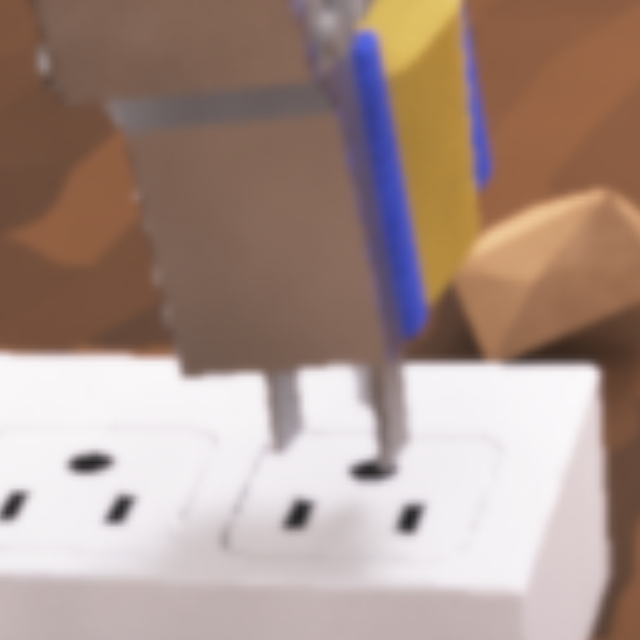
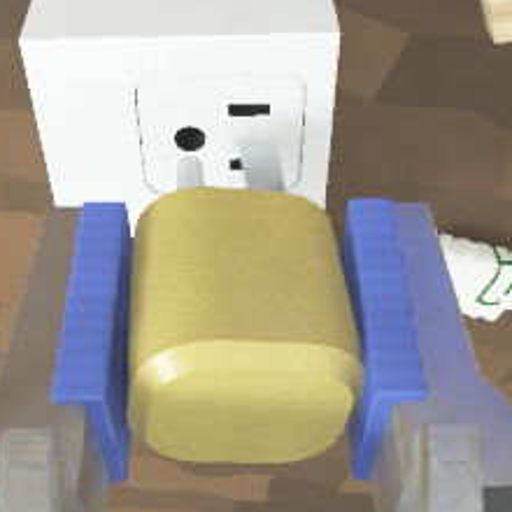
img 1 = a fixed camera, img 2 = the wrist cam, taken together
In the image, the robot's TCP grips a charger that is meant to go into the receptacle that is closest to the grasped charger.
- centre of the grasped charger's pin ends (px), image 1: [358, 427]
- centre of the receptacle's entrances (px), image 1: [363, 494]
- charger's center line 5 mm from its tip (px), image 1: [354, 388]
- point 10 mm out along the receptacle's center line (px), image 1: [356, 414]
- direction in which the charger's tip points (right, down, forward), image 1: [0.10, 0.86, 0.51]
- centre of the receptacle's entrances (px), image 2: [221, 138]
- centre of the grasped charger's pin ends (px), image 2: [222, 167]
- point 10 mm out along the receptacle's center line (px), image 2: [222, 173]
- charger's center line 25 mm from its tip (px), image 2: [233, 270]
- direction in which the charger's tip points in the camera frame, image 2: [-0.08, -0.68, 0.73]
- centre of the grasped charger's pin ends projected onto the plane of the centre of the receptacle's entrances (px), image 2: [221, 138]
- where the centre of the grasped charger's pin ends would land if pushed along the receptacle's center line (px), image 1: [363, 494]

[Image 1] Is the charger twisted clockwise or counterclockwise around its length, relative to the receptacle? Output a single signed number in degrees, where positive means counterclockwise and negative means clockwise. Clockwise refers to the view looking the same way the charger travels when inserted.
-10

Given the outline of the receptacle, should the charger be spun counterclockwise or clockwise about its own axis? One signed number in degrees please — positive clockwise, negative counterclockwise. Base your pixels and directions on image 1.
-10

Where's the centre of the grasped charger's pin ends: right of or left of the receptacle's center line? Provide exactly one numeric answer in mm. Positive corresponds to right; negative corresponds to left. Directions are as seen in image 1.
0

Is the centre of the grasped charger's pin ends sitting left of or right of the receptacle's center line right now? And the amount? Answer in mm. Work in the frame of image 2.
0 mm
